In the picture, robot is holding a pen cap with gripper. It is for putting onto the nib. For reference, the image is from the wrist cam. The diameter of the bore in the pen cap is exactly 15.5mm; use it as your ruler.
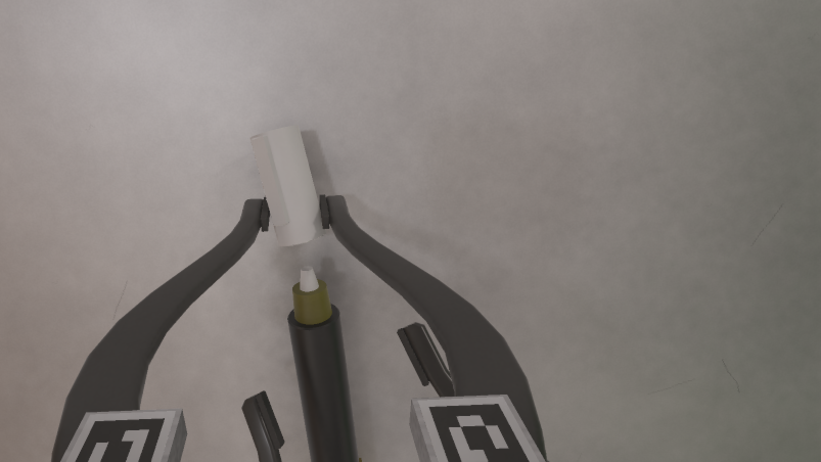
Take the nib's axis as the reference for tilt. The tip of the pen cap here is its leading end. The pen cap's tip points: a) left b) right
b
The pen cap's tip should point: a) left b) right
a
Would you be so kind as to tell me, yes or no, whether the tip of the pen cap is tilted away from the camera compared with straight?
No
